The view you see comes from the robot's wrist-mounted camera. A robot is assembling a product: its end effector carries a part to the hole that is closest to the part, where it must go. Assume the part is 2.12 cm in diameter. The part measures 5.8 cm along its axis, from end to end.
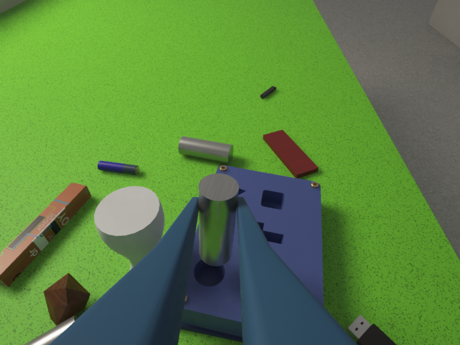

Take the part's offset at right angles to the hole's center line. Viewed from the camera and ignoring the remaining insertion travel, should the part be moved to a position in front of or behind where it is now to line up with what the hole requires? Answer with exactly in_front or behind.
in_front

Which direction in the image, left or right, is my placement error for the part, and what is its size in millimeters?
Right, 4 mm

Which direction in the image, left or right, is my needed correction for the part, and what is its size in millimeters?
Left, 4 mm

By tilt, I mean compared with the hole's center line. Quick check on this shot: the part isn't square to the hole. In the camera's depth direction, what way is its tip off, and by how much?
Toward the camera, 4°

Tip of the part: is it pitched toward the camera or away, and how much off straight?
Toward, 4°

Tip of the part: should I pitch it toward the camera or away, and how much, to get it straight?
Away, 4°
